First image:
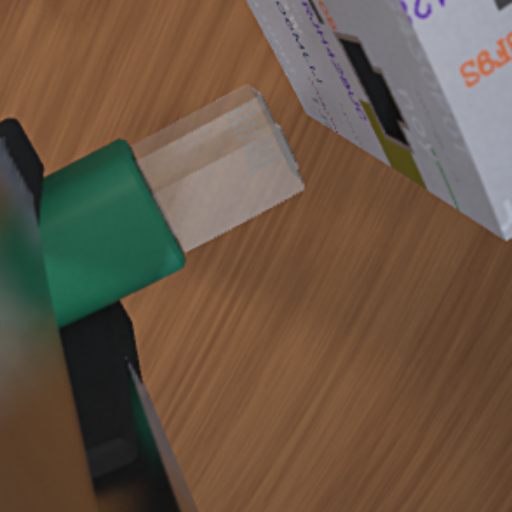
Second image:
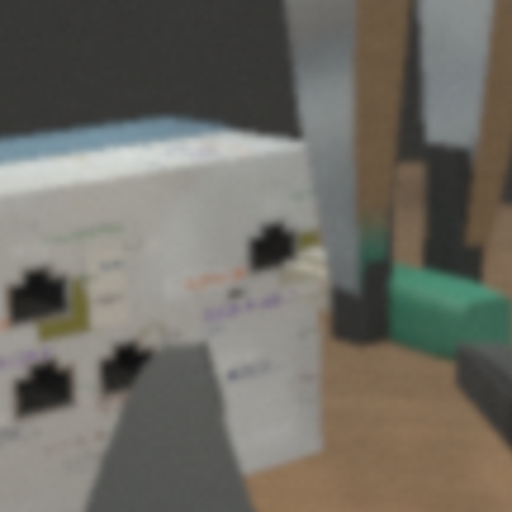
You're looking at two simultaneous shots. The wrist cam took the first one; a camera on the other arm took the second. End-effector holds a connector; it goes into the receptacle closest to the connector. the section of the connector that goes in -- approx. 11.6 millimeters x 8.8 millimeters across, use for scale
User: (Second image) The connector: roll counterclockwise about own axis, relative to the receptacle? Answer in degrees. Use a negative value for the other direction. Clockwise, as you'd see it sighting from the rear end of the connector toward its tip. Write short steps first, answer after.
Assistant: Across its tip, its midline runs from [306, 297] to [307, 255]
Matched to the receptacle, that would run from [307, 297] to [306, 255]
So it's rolled about 2° clockwise
So: -2

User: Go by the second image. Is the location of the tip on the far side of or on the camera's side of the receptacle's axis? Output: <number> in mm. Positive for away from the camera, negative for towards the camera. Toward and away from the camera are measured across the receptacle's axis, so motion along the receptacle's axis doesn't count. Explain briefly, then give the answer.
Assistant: The second image: tip at [307, 276], receptacle at [273, 251]
The first image: tip at [277, 134], receptacle at [373, 90]
Let g be the gap along the axis, d the offset away from the second image's camera, and s the offset downward in the second image
s ≈ 3.3 mm
In the second image it looks 7.8 mm out along the axis: 0.65 g + 0.76 d - 0.01 s = 7.8
In the first image it looks 11.5 mm out along the axis: 0.97 g + 0.15 d + 0.19 s = 11.5
Solving: g = 11.1 mm, d = 0.8 mm
So: +0.8

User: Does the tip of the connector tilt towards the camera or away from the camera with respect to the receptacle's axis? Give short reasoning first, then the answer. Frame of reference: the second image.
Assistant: Tip at [307, 276]
30 mm back along its center line: [410, 307]
If it were straight, that would be at [414, 306]
The difference has a component of 3.8 px towards the camera
At about 3.85 px/mm, that's 3.8 / 3.85 = 1.0 mm
Its rear end leans asin(1.0 / 30) = 2° that way, so its tip points away from the camera
So: away

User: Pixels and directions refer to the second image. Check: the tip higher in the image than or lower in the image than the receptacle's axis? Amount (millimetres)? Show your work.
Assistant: Tip at [307, 276], receptacle at [273, 251]
Gap along the axis ≈ 11.1 mm
Pushed straight in, it lands at [272, 267]
Its miss has a component of 15.7 px down in the image
Scale that way ≈ 4.82 px/mm
Offset = 15.7 / 4.82 = 3.3 mm
So: lower, 3.3 mm

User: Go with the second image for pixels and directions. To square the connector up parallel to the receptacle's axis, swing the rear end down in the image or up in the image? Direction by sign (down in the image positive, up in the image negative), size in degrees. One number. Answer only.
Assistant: -1

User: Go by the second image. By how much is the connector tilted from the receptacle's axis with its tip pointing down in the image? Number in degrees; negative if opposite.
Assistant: -1

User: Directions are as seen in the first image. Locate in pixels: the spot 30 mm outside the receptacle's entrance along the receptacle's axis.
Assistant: [130, 233]

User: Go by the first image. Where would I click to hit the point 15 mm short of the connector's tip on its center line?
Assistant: [155, 199]

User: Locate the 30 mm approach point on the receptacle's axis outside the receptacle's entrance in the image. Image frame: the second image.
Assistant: [373, 277]

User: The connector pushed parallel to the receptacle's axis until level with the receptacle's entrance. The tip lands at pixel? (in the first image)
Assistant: [362, 83]
